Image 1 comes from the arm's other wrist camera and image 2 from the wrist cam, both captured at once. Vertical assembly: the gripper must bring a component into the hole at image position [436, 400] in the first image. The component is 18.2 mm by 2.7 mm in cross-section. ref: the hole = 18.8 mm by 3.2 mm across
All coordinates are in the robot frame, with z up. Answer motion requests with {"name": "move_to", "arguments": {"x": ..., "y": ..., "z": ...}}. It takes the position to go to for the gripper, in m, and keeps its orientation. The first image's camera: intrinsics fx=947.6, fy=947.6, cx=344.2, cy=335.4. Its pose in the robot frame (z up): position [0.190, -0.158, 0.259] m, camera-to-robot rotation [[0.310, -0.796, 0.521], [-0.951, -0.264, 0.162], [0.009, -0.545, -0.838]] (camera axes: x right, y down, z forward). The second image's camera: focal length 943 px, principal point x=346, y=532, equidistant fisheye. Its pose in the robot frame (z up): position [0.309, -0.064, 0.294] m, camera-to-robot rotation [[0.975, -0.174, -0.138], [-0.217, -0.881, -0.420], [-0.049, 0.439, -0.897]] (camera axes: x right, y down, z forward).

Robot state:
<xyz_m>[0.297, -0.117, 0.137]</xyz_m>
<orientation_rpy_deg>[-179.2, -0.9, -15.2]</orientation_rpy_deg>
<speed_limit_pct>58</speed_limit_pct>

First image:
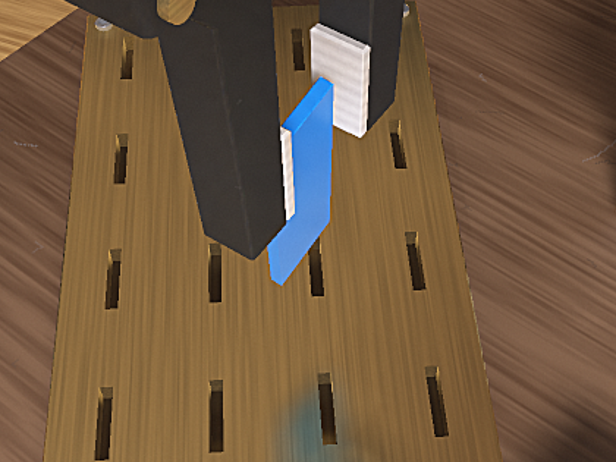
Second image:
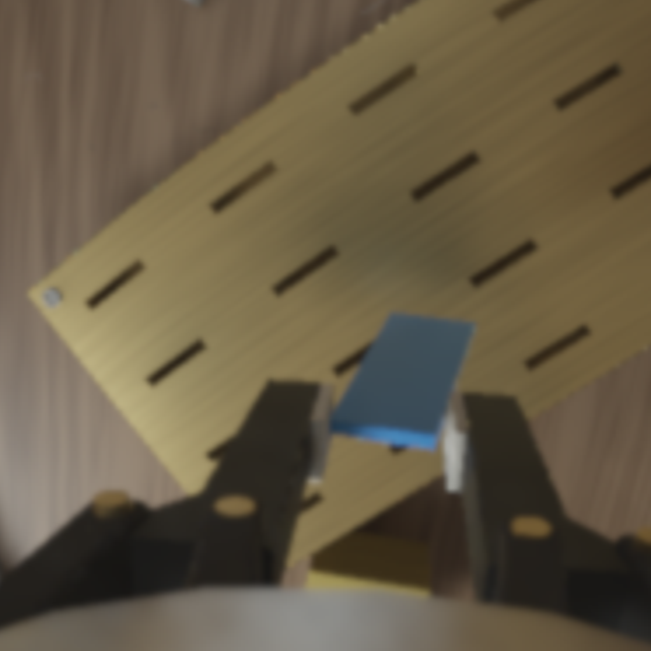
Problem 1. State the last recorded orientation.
[-179.2, -0.9, -15.2]
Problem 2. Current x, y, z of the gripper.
[0.297, -0.117, 0.137]
